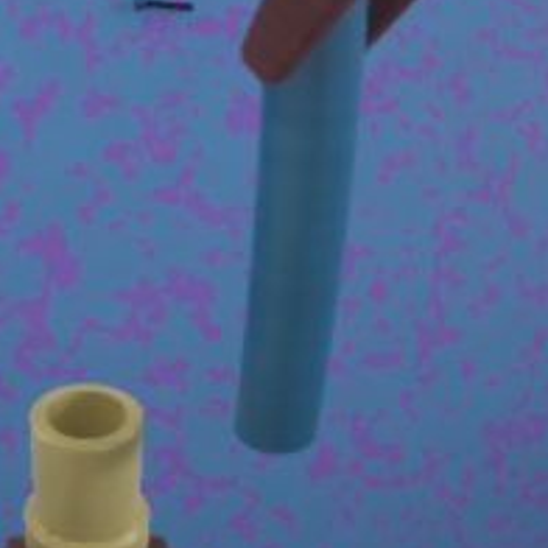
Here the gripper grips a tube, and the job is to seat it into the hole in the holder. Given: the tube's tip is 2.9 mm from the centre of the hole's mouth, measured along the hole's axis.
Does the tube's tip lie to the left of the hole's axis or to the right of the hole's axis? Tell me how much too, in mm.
24 mm right
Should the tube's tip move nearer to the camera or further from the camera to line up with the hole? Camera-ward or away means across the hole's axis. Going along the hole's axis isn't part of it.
Further
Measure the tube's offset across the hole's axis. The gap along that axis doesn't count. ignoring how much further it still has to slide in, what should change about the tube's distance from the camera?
make it farther
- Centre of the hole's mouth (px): [86, 414]
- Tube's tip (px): [275, 428]
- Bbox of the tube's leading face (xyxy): [234, 403, 317, 454]
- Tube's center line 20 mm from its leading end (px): [293, 292]
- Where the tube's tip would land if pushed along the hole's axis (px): [273, 445]
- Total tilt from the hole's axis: 0.0 degrees
